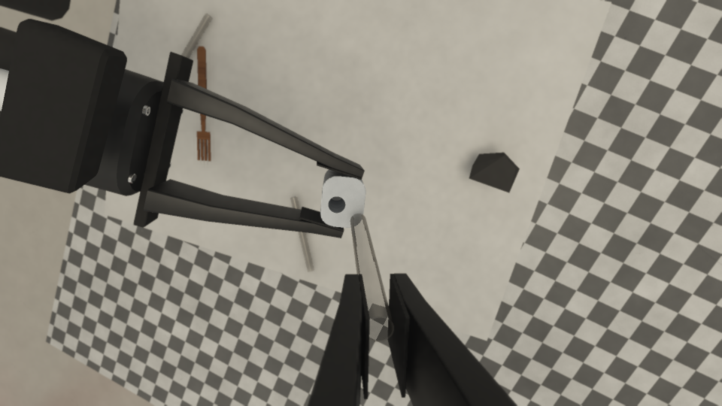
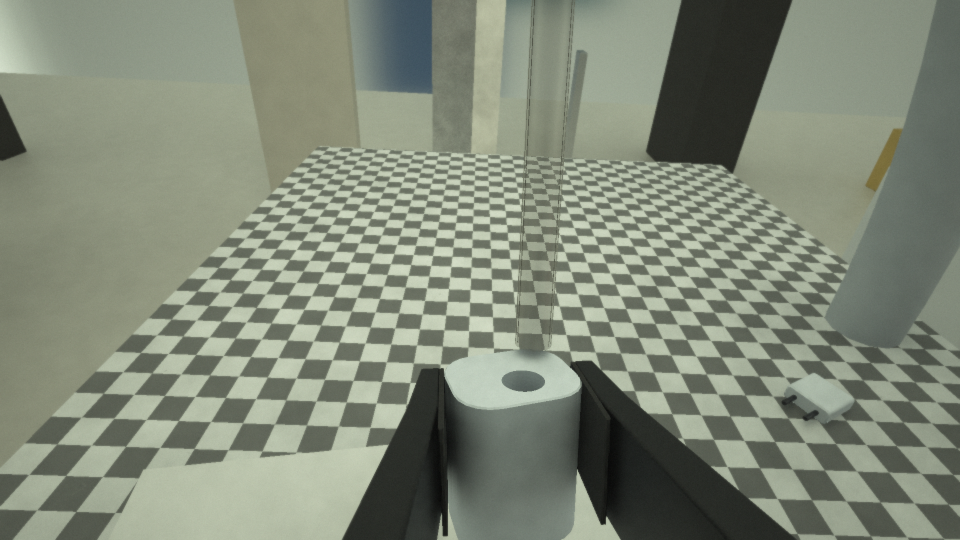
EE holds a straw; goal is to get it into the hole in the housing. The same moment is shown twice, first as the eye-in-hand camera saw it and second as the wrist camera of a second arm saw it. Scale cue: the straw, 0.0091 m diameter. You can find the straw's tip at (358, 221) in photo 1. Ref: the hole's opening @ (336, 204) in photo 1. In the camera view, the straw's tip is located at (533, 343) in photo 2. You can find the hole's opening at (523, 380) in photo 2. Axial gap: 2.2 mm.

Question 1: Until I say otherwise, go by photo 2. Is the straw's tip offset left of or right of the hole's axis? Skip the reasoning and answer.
right
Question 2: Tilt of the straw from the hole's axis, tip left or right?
left
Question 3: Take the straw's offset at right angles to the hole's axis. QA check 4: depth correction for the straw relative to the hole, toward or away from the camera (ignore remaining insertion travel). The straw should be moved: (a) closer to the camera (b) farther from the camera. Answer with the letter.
a
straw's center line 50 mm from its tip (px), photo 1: (365, 259)
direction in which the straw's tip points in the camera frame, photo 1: [-0.07, -0.28, 0.96]
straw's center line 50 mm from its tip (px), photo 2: (545, 137)
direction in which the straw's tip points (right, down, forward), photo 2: [-0.03, 0.97, 0.26]
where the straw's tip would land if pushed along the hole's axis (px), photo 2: (532, 352)
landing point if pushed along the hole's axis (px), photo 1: (358, 219)
